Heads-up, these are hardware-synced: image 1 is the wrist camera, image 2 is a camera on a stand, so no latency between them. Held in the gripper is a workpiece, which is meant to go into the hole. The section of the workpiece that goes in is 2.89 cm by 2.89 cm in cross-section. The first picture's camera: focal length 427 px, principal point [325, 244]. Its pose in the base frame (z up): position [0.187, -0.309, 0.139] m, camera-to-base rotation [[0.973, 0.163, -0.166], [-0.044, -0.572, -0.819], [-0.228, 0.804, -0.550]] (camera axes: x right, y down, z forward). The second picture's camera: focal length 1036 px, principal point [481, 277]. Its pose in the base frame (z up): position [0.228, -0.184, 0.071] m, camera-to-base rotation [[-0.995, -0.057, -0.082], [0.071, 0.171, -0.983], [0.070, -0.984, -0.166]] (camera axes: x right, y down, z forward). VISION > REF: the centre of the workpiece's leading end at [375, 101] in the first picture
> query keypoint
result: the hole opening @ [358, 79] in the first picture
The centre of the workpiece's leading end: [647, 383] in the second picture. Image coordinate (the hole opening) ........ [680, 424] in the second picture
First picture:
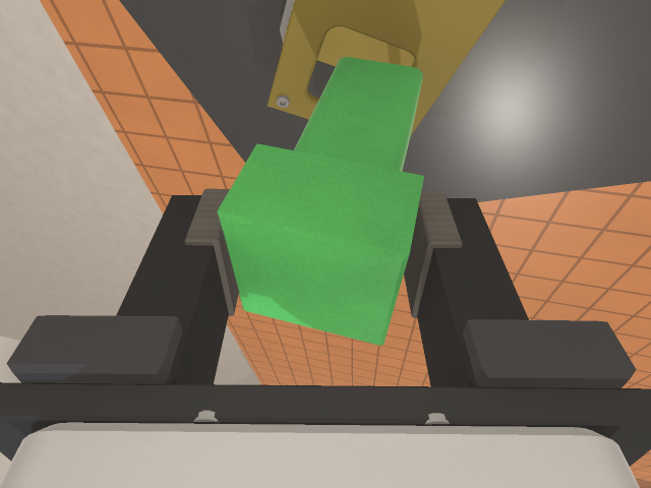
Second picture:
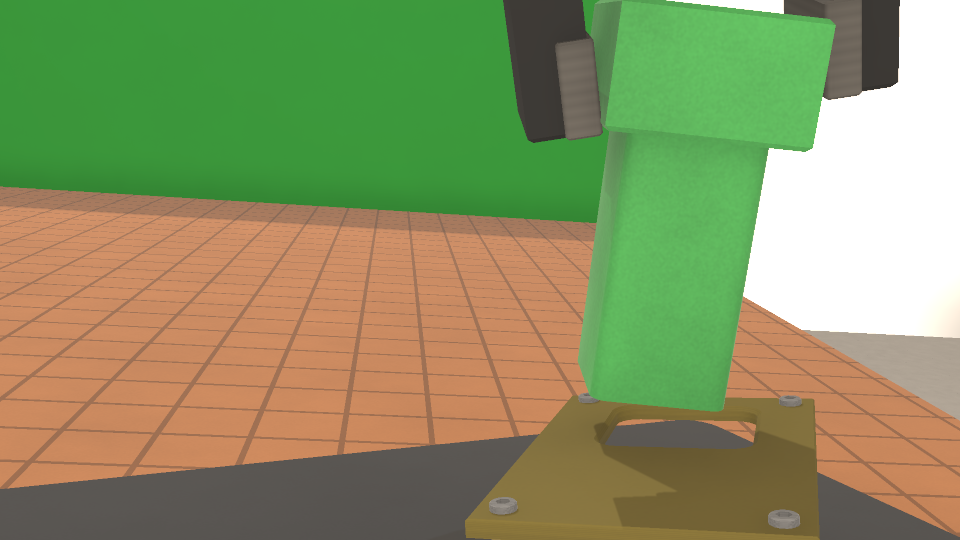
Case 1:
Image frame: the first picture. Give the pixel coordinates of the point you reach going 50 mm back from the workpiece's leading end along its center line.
[341, 198]
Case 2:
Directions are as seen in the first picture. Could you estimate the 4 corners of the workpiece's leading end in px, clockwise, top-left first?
[337, 55], [424, 68], [409, 141], [334, 128]
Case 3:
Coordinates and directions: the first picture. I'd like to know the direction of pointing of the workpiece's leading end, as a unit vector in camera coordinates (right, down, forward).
[0.26, -0.75, 0.60]
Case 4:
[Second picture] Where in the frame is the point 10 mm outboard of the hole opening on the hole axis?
[678, 381]
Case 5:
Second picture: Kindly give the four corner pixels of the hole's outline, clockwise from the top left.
[620, 405], [758, 407], [751, 448], [594, 443]
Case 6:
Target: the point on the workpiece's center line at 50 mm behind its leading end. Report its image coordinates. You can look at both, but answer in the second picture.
[681, 161]
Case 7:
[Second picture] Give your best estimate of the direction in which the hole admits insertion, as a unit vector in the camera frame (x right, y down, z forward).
[0.06, 0.99, 0.13]
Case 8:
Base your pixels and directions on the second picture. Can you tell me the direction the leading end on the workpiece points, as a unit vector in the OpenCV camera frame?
[-0.11, 0.97, 0.24]
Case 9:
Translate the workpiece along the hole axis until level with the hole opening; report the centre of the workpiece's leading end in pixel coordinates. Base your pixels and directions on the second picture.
[648, 425]
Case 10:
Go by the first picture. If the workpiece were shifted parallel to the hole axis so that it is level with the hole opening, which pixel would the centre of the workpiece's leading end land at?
[376, 83]
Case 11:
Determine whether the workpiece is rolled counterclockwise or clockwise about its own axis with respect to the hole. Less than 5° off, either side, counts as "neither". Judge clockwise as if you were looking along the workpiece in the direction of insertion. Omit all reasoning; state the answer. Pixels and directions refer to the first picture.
Counterclockwise
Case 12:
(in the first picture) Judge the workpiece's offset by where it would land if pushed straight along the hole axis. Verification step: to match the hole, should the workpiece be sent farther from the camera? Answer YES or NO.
NO
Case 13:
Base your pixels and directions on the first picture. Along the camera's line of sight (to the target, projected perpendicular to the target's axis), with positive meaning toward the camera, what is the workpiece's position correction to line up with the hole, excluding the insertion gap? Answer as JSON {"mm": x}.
{"mm": 1.0}
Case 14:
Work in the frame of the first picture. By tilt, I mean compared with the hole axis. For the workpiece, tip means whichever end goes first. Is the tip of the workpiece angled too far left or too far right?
Too far right
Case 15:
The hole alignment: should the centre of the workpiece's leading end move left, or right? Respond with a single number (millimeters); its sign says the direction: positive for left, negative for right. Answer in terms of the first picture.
+6.9
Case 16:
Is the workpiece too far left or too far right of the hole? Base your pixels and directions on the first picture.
right
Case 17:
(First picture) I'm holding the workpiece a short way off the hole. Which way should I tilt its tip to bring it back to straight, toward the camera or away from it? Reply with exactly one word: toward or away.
toward
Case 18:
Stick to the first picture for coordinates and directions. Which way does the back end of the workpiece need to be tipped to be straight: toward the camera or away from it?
The back end needs to be tipped away from the camera.
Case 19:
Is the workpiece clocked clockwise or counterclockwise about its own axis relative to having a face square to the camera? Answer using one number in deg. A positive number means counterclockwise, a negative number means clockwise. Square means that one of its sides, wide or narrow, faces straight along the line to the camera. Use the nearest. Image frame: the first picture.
+11
